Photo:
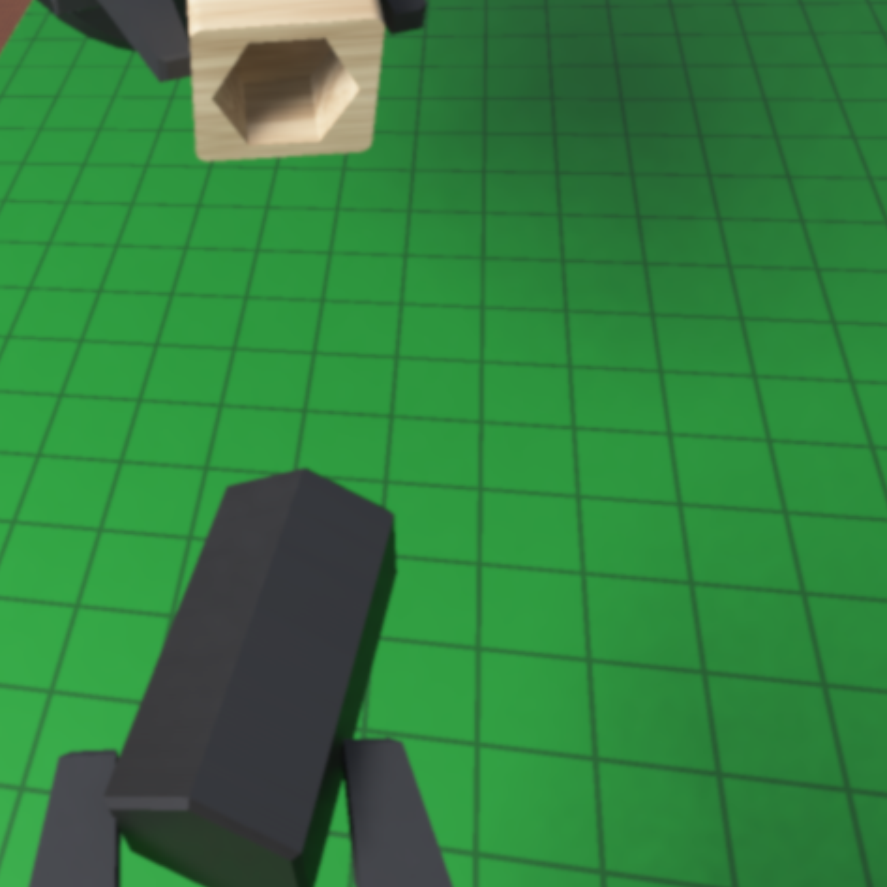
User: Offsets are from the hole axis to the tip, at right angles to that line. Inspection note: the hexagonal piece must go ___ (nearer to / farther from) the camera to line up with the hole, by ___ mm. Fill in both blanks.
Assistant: Farther from, 0.7 mm
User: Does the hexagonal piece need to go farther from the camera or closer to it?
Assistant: Farther from the camera, by 0.7 mm.
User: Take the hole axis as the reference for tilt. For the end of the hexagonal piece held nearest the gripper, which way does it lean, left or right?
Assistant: left
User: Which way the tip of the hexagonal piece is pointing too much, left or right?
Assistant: It points too much to the right.
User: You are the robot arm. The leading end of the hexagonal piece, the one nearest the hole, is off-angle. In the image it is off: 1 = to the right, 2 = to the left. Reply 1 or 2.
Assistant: 1
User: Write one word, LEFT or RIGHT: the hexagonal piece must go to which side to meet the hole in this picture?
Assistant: RIGHT
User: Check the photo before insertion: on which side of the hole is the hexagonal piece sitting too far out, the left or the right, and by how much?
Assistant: The left, 2.7 mm
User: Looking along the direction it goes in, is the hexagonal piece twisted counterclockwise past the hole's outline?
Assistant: No.
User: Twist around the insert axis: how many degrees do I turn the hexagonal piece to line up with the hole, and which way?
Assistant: 22°, counterclockwise
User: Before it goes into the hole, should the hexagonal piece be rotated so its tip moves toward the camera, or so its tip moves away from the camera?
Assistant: It should be rotated so its tip moves toward the camera.
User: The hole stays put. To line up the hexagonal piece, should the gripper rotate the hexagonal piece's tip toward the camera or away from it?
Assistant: Rotate the tip 8° toward the camera.
